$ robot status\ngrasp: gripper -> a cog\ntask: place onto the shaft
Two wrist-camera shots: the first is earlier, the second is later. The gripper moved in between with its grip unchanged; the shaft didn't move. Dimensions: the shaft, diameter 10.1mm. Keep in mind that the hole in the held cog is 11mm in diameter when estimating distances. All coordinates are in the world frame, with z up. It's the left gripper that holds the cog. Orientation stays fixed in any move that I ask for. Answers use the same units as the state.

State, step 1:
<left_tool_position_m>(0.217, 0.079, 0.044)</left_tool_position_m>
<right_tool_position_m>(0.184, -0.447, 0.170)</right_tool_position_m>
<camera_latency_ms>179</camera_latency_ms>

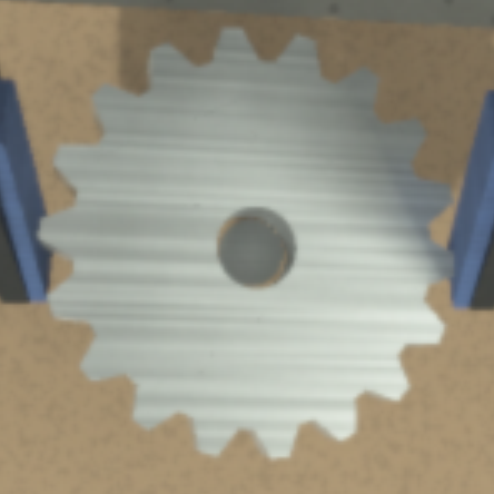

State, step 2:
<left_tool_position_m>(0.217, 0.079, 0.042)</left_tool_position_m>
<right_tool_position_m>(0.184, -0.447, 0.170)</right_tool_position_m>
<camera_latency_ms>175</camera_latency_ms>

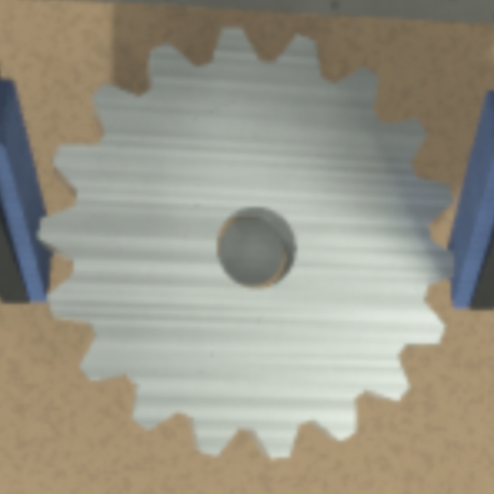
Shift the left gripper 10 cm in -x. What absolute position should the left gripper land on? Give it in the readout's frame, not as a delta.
(0.117, 0.079, 0.042)
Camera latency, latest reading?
175 ms
